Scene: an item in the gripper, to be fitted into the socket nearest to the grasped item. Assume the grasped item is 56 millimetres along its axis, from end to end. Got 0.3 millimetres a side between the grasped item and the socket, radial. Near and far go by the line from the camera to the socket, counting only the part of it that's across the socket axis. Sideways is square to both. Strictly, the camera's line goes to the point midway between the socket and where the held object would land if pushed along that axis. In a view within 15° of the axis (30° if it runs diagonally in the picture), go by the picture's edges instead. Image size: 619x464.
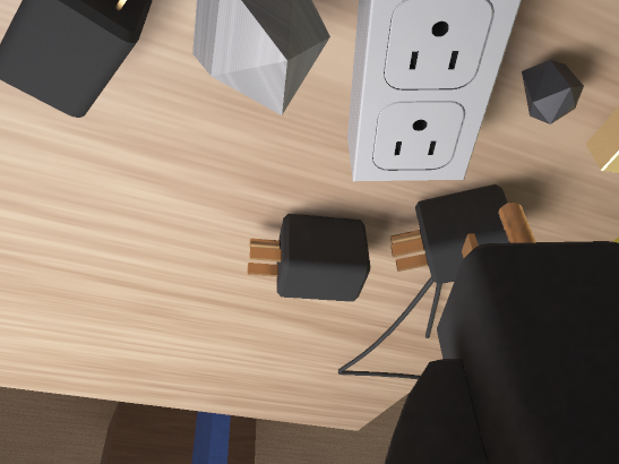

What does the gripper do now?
It's lined up and straight, so slide it straight in.
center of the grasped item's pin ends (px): (501, 226)
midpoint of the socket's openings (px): (436, 46)
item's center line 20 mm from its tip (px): (531, 306)
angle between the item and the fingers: 0°
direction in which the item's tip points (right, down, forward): [-0.03, -0.73, 0.68]
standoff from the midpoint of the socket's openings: 0.073 m
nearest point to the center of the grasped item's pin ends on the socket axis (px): (501, 226)
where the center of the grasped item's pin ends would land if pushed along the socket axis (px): (436, 45)
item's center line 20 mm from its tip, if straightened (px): (530, 306)
